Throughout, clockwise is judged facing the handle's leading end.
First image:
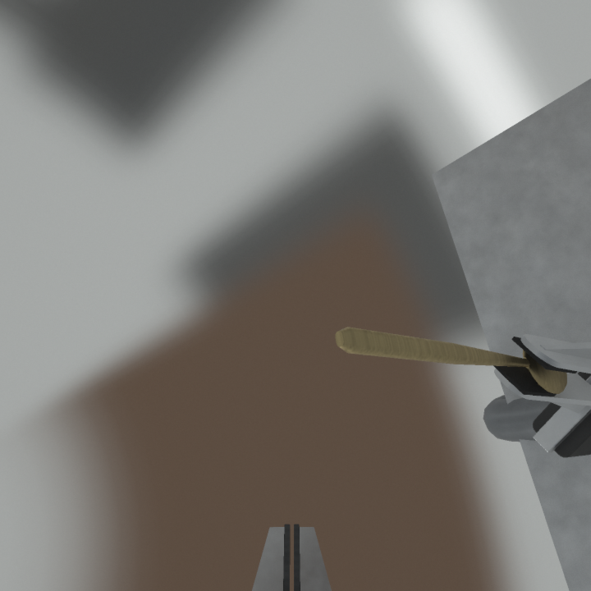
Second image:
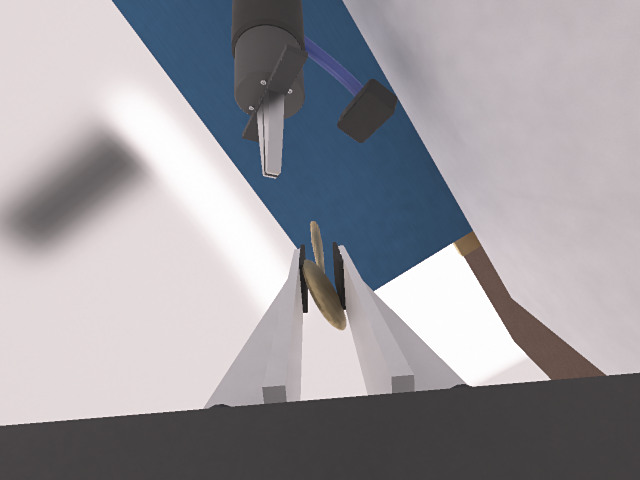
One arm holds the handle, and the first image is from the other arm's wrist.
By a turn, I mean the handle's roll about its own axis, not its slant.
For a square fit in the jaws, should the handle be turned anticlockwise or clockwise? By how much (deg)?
31° anticlockwise
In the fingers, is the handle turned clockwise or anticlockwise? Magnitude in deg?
31° clockwise
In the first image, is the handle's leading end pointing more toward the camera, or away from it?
Toward
